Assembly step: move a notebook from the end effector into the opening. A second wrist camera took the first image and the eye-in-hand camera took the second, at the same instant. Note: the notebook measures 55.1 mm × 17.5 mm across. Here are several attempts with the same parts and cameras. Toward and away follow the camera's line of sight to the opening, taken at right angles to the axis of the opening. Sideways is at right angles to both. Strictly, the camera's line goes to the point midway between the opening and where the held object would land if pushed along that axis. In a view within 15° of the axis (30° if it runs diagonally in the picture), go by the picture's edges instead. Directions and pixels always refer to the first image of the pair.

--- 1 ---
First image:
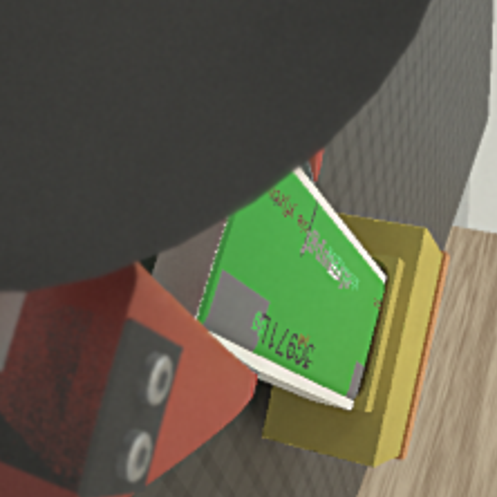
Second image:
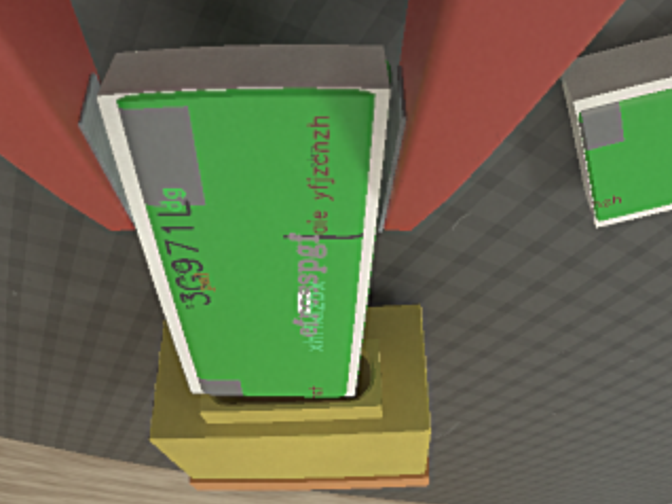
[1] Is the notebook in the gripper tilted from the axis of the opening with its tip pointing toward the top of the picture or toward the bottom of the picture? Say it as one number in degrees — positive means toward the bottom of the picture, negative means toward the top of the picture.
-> +7

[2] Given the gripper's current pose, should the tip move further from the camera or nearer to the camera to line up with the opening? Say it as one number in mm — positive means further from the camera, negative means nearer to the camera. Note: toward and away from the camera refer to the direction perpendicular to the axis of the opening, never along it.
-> +2.1

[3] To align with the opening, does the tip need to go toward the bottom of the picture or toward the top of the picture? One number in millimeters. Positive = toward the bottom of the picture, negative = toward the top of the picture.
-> -3.6

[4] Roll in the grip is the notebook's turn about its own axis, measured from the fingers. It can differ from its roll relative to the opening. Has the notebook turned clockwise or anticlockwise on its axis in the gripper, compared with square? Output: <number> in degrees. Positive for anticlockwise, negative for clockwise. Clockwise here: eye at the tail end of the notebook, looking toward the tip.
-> 0

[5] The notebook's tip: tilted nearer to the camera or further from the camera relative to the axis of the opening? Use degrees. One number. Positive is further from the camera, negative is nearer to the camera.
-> -5

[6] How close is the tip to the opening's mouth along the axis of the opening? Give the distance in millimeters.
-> 5.0 mm

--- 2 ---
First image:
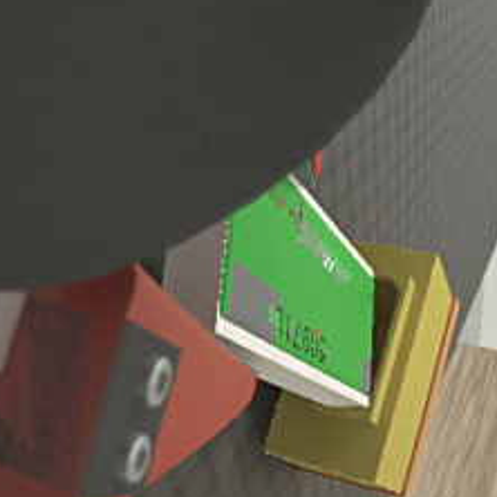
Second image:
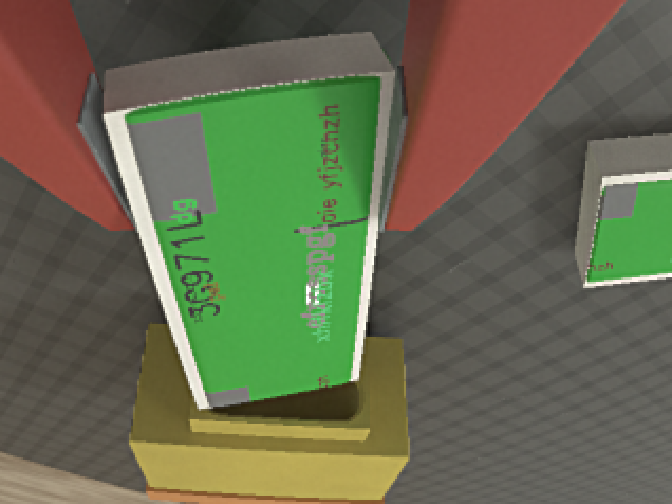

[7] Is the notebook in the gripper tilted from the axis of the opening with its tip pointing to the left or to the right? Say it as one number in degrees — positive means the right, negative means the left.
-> +2

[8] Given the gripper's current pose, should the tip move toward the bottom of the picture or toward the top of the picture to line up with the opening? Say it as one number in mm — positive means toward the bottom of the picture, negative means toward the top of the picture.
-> -2.0

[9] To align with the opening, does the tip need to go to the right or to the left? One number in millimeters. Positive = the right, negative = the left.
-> +1.6

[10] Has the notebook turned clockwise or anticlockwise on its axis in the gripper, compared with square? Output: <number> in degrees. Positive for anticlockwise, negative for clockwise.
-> +13

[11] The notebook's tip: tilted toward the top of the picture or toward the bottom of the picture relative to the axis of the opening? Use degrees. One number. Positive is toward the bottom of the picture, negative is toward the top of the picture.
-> -5

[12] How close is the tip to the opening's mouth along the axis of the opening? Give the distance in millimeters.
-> 11.3 mm

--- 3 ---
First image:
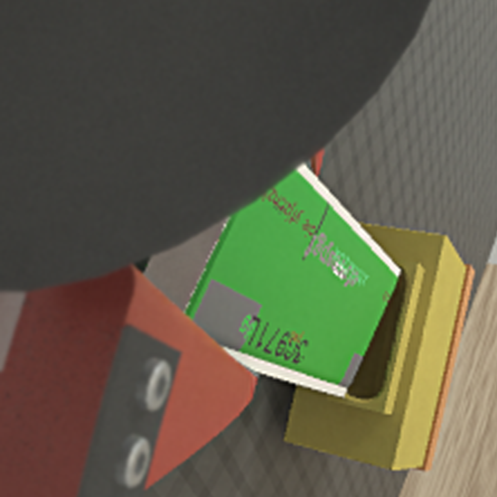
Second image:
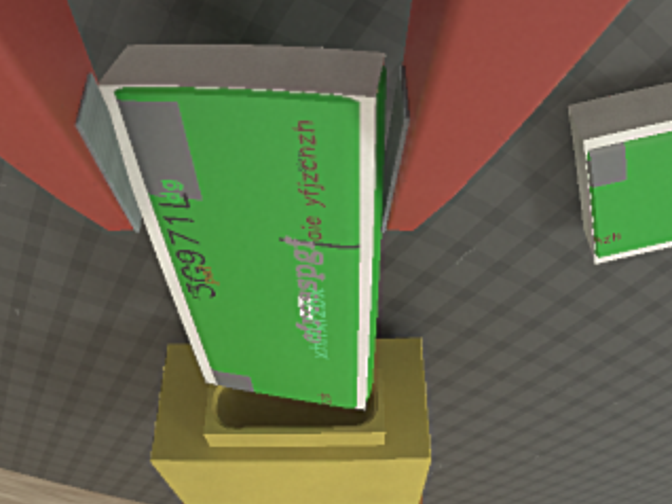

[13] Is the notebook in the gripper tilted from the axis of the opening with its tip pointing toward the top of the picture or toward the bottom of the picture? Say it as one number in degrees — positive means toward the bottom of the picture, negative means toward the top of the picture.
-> +1

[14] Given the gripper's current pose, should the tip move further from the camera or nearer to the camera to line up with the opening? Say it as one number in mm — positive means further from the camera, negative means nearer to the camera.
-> -3.1

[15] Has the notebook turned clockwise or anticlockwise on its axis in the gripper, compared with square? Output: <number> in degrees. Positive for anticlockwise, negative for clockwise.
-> -11

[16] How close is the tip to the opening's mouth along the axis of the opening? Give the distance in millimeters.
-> 12.2 mm
